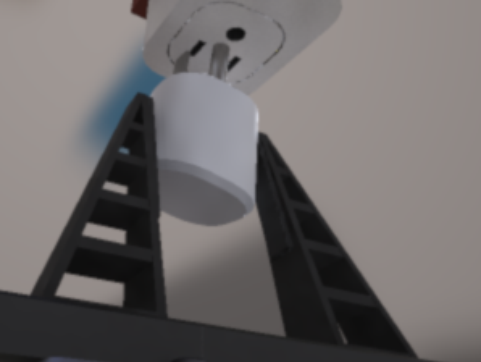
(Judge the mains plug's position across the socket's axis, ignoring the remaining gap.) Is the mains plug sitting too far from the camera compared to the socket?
Yes
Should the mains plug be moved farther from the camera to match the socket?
No
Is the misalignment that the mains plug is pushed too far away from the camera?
Yes
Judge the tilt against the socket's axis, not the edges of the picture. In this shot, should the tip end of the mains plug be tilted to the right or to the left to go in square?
It should be tilted to the left.
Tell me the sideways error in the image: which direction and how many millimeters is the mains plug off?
Left, 4 mm
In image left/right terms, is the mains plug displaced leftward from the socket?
Yes
